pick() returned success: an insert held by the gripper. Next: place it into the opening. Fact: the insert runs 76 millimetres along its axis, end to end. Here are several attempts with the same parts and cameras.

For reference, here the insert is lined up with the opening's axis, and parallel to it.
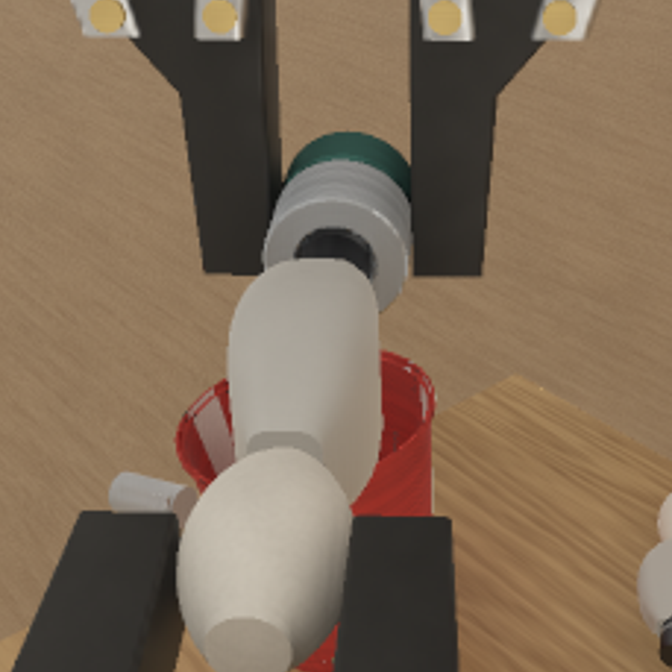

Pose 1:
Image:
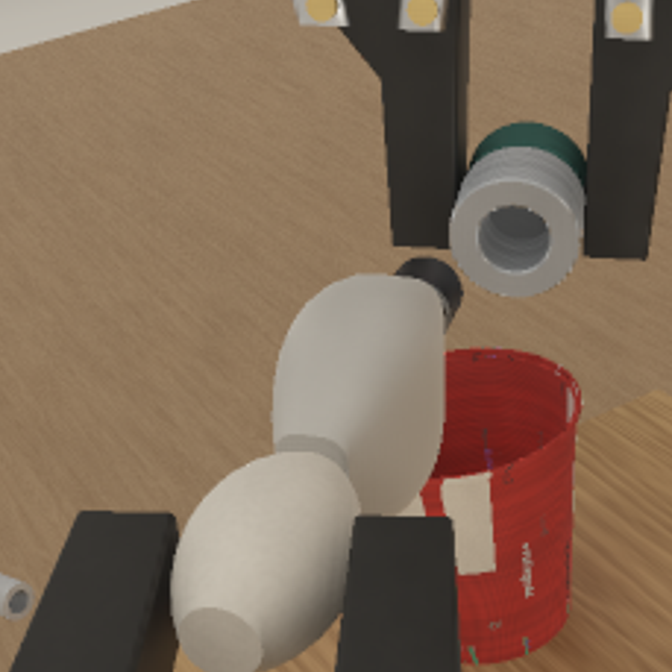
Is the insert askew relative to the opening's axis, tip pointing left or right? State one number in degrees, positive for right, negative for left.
6

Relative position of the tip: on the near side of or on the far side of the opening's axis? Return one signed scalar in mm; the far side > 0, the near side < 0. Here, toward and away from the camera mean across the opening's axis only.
-0.8

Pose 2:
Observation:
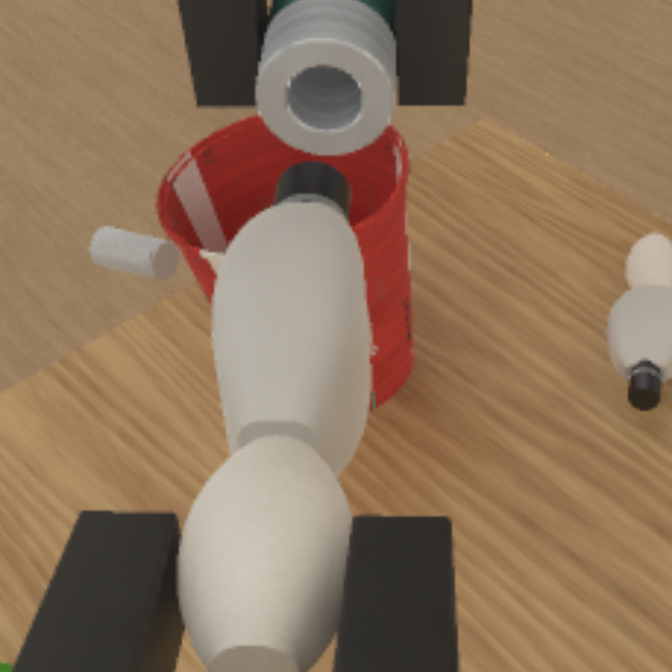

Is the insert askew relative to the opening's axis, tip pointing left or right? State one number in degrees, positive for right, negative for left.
0

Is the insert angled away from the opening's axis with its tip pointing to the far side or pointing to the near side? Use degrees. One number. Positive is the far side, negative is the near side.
0

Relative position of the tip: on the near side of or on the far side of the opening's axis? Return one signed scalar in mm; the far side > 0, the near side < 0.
-0.1

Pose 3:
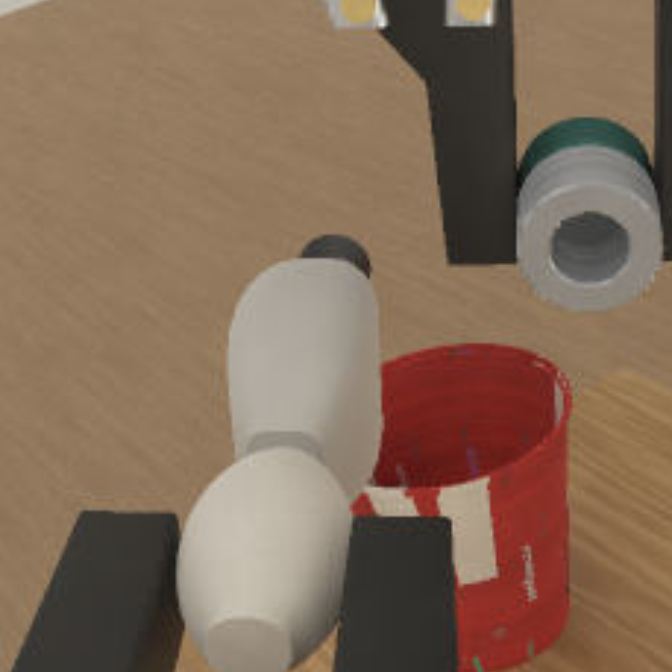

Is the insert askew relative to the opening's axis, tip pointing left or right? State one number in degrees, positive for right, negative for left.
0

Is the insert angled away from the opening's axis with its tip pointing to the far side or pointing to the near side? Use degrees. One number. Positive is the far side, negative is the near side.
0

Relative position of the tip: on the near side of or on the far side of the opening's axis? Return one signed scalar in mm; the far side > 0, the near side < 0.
5.2

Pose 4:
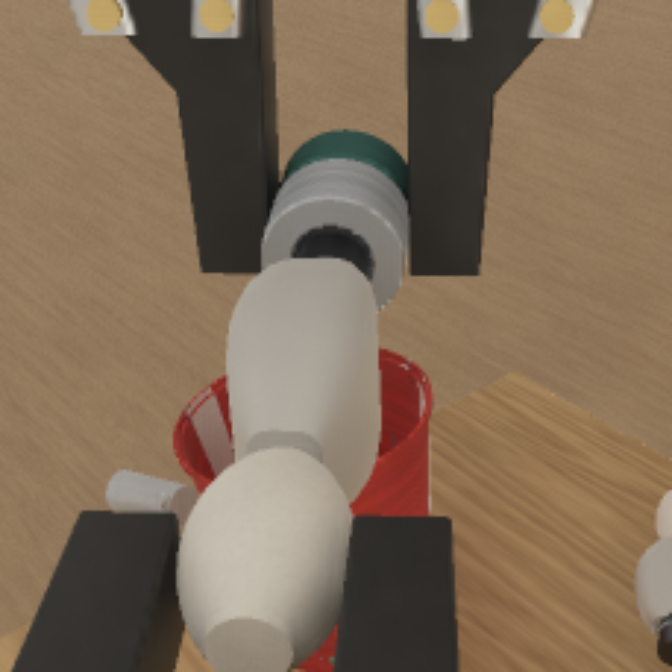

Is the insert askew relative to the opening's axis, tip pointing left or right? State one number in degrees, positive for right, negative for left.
0

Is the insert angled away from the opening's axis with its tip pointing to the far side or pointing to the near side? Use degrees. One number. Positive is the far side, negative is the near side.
0

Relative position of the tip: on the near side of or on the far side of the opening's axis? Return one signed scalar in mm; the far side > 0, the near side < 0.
0.0
